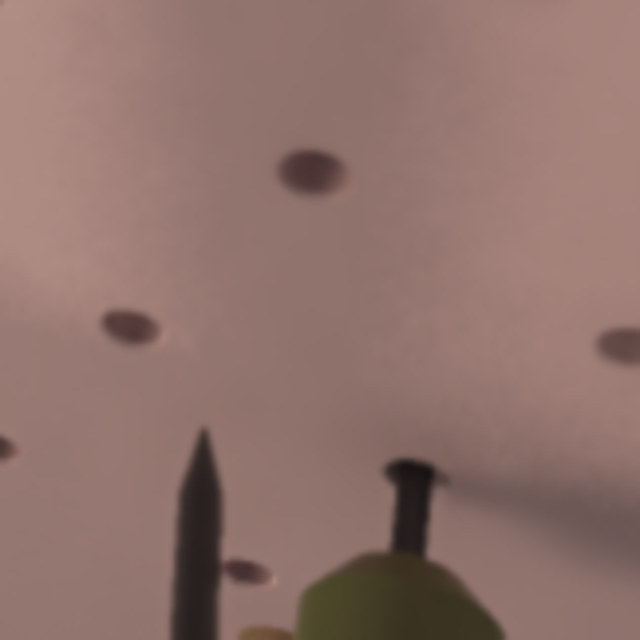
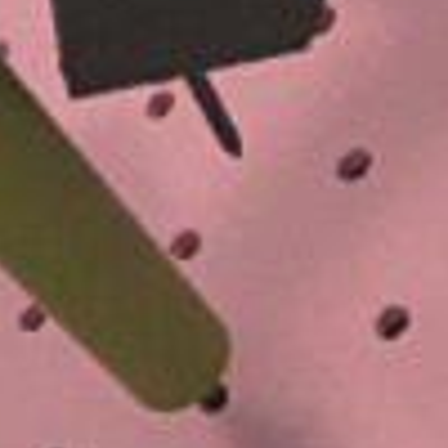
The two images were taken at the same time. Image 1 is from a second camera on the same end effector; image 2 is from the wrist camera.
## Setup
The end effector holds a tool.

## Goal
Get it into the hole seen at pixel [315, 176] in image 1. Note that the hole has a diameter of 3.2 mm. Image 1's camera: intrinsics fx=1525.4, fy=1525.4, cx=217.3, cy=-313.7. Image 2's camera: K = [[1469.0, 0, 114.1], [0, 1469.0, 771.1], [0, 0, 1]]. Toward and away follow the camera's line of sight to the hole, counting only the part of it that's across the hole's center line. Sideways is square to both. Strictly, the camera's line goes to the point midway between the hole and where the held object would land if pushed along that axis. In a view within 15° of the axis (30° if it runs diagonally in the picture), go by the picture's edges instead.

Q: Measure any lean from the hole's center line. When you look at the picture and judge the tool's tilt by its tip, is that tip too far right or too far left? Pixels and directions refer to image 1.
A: The tip is too far left.

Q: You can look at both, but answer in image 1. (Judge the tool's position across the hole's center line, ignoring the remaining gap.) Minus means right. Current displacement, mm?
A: 2.6 mm

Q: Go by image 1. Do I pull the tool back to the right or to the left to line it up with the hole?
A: right

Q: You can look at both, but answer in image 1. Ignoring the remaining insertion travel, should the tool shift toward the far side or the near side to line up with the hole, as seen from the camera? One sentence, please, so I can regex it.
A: It should shift toward the near side.

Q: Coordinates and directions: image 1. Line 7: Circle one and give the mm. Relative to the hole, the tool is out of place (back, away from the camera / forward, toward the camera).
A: Back, away from the camera, 7.8 mm
